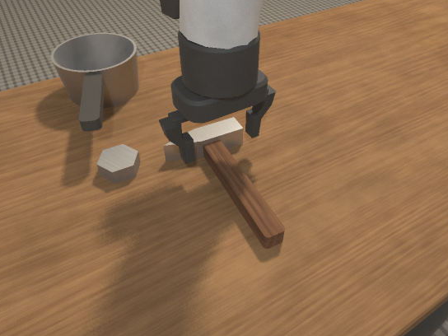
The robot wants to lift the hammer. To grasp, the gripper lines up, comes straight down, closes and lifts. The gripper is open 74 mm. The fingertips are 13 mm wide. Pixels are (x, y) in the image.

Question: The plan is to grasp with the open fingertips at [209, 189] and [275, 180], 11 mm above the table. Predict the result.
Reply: It swings in the fingers, since they grip too far from its center of mass.
